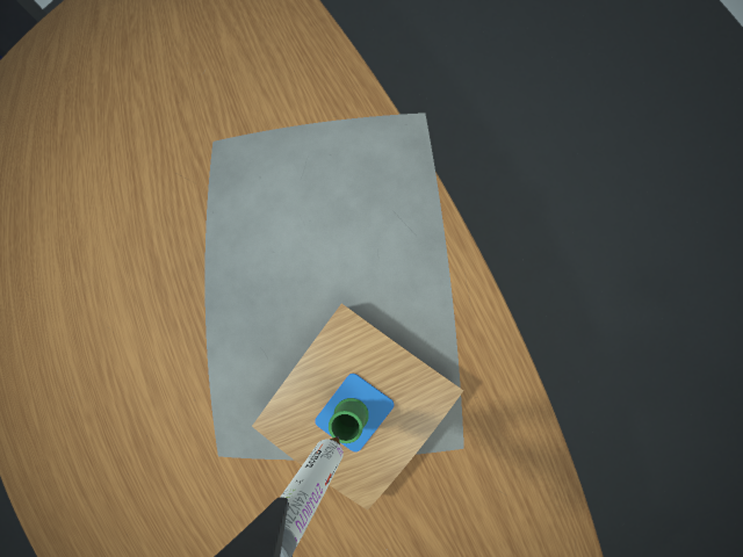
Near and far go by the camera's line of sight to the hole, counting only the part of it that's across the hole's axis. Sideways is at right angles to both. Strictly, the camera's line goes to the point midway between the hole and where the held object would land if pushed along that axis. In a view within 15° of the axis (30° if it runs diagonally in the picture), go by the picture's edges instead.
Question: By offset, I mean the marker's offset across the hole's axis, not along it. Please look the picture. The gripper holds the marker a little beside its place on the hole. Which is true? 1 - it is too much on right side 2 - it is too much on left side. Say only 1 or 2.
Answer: 2
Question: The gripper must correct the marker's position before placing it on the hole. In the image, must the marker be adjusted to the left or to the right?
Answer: To the right
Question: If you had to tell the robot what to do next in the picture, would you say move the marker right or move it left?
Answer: I'd say move it right.
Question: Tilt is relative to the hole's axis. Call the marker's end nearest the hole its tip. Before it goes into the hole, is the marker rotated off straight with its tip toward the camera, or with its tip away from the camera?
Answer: It's rotated with its tip toward the camera.
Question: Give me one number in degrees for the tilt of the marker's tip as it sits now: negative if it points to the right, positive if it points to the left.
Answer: -1.7°
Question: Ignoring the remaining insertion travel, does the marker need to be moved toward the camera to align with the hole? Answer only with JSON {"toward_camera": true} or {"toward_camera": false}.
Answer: {"toward_camera": true}
